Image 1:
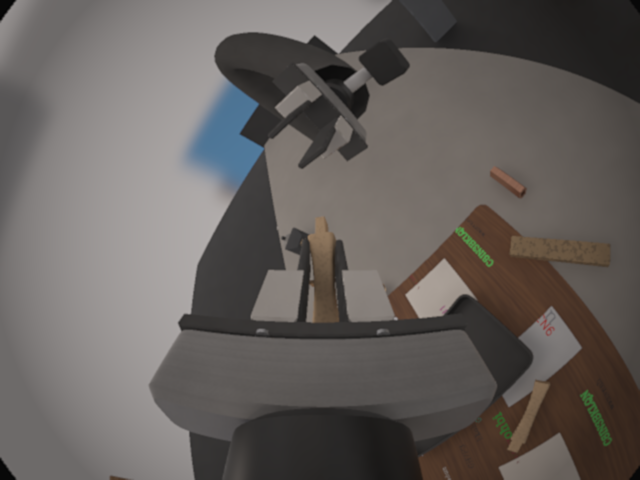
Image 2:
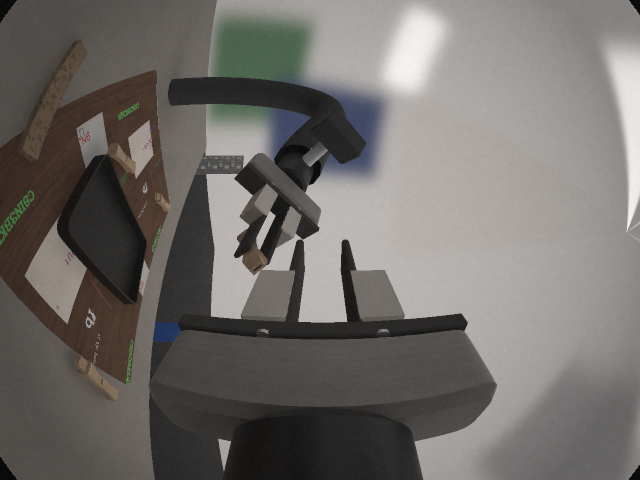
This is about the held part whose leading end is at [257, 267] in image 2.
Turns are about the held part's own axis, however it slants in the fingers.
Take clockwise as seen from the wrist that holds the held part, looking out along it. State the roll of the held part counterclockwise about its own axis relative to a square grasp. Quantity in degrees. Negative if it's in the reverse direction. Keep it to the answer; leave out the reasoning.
12.3
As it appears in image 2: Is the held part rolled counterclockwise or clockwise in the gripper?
Clockwise
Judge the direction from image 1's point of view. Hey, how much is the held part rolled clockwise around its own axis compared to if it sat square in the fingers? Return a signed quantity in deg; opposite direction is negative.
-12.3
